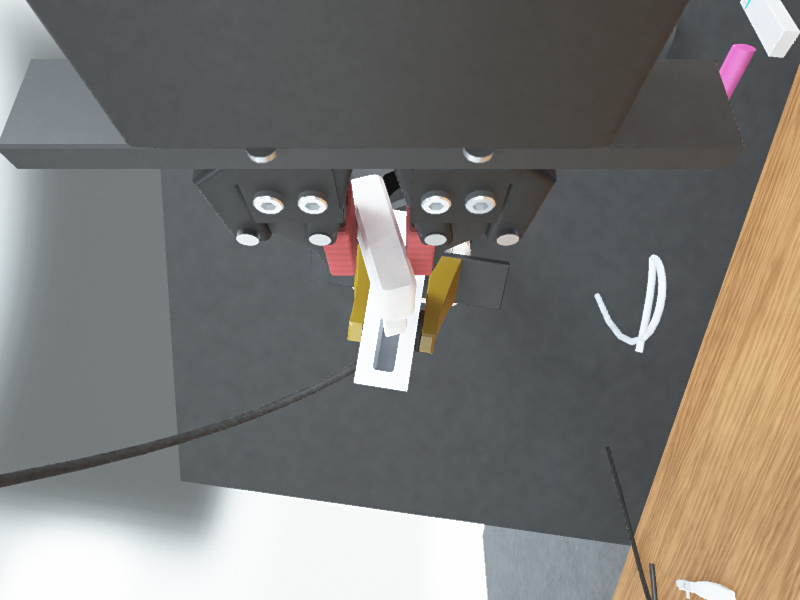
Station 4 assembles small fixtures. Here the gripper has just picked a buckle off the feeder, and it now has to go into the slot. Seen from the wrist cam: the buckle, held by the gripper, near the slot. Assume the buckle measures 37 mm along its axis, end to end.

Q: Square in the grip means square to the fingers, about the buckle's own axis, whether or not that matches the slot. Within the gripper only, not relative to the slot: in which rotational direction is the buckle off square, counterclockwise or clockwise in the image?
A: Counterclockwise
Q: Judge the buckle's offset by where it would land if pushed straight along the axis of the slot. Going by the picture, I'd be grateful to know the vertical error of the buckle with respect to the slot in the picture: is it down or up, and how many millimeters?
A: Up, 7.6 mm
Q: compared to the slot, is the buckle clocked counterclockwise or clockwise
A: counterclockwise
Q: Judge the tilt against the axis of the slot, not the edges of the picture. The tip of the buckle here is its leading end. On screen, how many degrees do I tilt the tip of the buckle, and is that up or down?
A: 15°, up
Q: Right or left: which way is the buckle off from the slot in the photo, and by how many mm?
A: Left, 1.3 mm
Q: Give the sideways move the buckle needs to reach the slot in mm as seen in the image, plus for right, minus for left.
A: +1.3 mm
